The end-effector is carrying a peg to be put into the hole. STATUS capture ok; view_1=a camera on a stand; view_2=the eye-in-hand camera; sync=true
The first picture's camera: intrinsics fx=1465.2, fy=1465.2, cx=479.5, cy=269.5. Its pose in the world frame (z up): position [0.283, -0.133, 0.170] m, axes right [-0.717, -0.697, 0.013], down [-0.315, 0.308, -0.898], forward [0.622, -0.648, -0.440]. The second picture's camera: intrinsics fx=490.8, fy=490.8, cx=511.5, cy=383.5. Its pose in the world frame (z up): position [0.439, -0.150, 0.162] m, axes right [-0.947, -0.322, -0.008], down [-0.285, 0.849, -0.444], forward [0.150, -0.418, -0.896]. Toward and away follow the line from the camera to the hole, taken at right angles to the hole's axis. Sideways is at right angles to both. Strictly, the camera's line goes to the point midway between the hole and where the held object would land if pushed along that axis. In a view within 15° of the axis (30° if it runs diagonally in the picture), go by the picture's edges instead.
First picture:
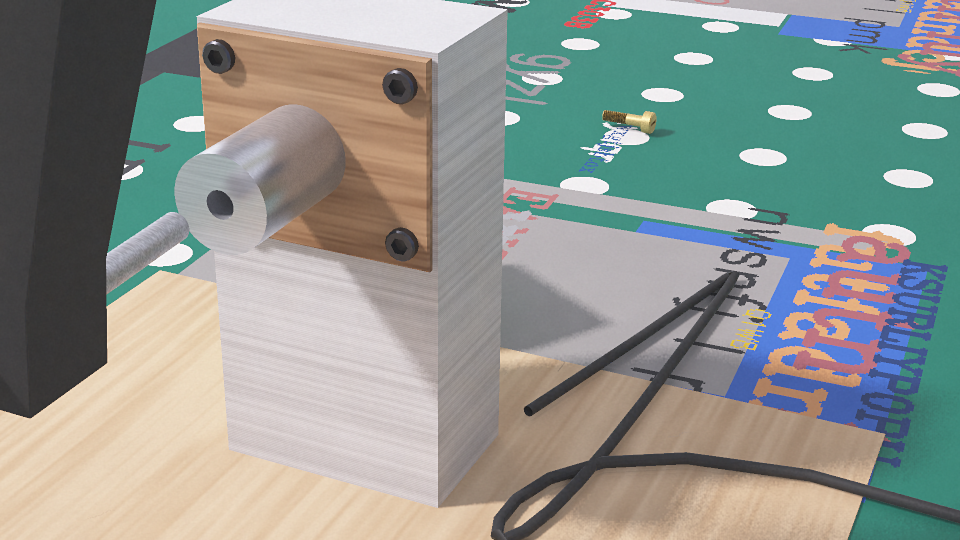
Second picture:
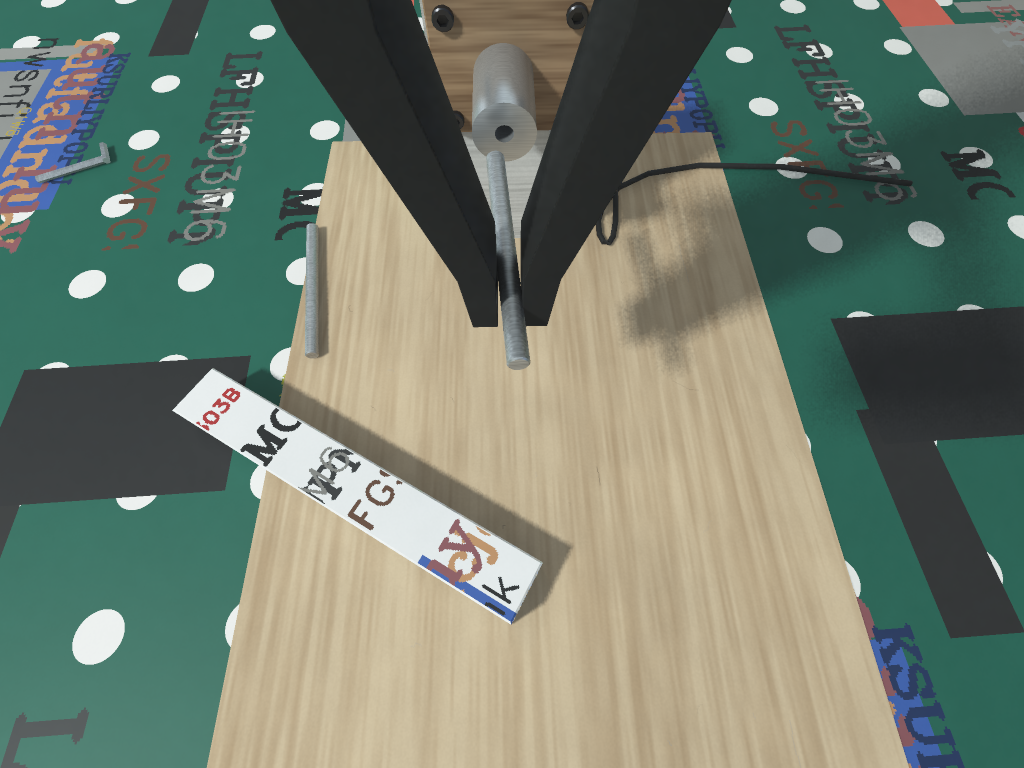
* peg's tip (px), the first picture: (176, 225)
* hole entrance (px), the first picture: (220, 205)
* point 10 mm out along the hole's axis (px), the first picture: (188, 225)
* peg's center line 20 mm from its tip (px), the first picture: (113, 269)
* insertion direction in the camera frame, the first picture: [0.41, -0.40, 0.82]
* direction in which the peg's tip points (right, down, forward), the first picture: [0.34, -0.38, 0.86]
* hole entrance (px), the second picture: (504, 133)
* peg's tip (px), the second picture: (495, 158)
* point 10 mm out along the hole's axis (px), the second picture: (504, 156)
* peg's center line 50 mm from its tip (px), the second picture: (510, 292)
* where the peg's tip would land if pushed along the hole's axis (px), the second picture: (494, 136)
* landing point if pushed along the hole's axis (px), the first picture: (207, 206)
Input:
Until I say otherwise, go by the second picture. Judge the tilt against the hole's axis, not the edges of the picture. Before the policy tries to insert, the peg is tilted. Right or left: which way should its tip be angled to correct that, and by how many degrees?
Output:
Right, 4 degrees
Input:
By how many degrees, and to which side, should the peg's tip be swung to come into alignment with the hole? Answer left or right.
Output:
4 degrees, right
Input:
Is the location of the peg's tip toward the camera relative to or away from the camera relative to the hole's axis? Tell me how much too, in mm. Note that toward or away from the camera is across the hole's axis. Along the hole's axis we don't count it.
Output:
away, 0.9 mm
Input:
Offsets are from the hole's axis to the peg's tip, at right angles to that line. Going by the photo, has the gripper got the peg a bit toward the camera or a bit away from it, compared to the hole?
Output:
A bit away from the camera, 0.9 mm.
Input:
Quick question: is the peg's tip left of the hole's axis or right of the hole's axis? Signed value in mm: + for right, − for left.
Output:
-2.8
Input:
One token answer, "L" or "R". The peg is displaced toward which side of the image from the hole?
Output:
L
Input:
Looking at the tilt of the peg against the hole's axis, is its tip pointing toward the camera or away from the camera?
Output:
away
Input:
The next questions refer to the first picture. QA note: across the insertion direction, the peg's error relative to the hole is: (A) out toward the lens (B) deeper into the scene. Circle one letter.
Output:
B
